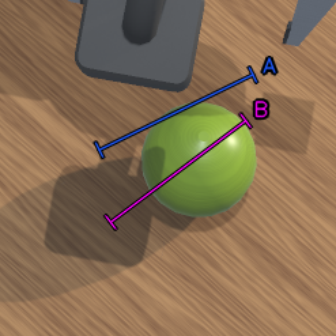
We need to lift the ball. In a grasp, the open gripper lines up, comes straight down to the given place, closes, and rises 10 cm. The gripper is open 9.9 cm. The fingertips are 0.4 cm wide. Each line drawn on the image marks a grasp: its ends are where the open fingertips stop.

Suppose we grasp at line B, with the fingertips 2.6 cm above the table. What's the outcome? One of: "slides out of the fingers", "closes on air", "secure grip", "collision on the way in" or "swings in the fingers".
secure grip
